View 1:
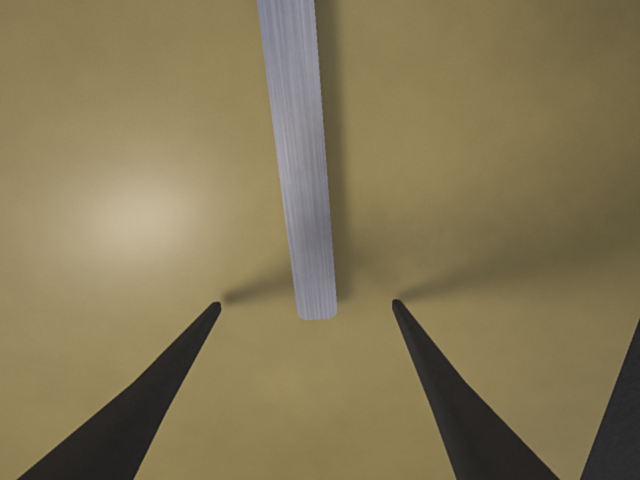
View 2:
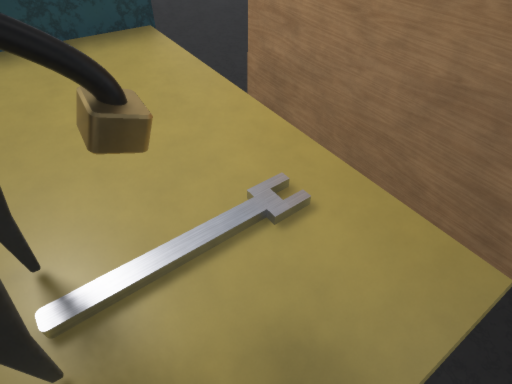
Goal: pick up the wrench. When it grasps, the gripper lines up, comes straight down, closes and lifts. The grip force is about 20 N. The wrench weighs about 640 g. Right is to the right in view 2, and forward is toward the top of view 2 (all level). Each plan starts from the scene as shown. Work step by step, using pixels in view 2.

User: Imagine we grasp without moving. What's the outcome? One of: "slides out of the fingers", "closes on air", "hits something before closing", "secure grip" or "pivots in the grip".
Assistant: Open fingertips: (36, 271) and (57, 375)
Their height above the table: 5 mm
Way in: clear.
The fingers overlap it by 8 mm from their tips.
Width at the pads: 21 mm
Once gripped, the pads press on it head-on.
Weight: about 640 g
Center of mass: (203, 237), 138 mm horizontally from the middle of where it's gripped
That's more twist than the pads can resist.
Answer: pivots in the grip

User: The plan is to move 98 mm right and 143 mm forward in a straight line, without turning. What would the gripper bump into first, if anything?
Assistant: Path of the gripper's tip: (45, 317) to (196, 191)
Height above the table: 5 mm to 5 mm
After 99 mm, a finger hits the wrench at (158, 268).
Answer: The wrench
